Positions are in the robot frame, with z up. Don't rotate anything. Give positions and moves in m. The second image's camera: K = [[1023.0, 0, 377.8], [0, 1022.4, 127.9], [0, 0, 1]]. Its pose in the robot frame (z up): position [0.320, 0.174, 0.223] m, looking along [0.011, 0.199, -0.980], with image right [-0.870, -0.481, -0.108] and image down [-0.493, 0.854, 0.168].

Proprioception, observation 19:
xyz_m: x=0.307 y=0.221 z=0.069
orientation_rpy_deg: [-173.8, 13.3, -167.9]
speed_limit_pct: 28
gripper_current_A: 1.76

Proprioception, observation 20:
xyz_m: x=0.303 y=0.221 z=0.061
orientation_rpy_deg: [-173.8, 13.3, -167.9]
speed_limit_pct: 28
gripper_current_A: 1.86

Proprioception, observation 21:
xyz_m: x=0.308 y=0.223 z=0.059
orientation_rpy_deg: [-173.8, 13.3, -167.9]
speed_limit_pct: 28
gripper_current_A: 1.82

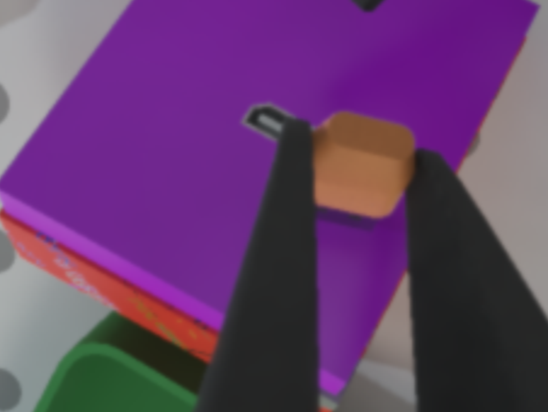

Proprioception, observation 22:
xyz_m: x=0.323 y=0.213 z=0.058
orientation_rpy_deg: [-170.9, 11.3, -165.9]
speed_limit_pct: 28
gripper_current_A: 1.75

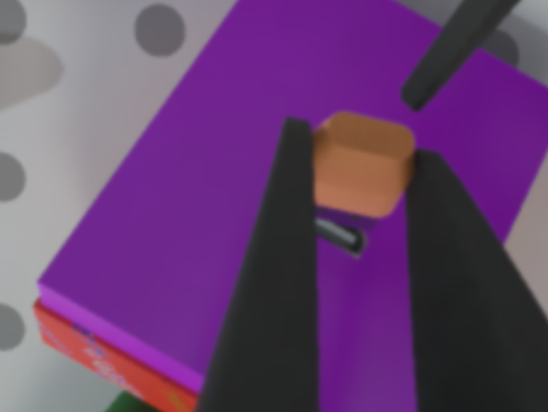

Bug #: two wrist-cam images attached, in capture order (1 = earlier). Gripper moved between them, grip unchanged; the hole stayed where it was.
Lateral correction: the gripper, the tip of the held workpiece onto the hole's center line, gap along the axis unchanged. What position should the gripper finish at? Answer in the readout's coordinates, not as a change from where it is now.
x=0.323 y=0.213 z=0.058

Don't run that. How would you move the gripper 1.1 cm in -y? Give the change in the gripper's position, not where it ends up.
x=0.000 y=-0.011 z=0.000

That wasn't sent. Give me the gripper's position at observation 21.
x=0.308 y=0.223 z=0.059
